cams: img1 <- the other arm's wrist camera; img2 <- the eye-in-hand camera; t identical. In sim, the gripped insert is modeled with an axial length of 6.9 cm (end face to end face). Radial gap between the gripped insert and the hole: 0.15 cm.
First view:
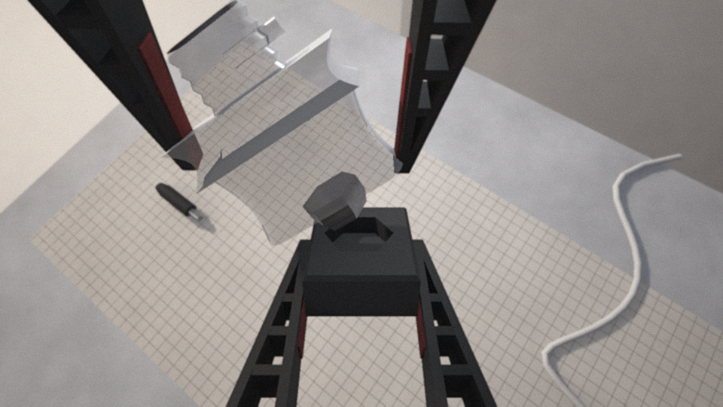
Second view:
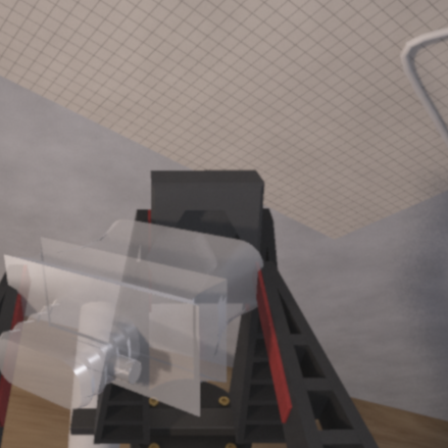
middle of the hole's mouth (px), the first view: (358, 233)
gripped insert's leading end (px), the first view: (345, 213)
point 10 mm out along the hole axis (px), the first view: (358, 208)
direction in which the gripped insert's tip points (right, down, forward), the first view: [0.54, 0.73, 0.42]
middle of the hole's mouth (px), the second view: (203, 241)
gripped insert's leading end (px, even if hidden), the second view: (191, 254)
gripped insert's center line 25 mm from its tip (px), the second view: (148, 287)
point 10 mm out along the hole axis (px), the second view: (206, 254)
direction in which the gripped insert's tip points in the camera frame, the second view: [0.54, -0.30, 0.79]
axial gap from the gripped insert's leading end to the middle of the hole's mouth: 8.5 mm
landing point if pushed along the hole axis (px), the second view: (189, 243)
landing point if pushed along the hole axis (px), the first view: (346, 234)
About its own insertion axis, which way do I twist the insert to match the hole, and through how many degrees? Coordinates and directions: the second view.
Clockwise, through 2 degrees.
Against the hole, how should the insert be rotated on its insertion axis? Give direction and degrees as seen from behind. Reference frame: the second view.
Clockwise 2°
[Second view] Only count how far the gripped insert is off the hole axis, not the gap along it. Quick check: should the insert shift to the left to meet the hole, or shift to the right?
It should shift to the right.
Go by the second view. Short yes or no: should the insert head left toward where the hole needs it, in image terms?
No
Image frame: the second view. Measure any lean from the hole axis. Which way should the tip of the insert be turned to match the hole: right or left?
Left
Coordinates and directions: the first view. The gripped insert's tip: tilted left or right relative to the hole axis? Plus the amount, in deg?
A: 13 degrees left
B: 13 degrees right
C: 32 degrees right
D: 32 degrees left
C
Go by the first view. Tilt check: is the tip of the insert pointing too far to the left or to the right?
right
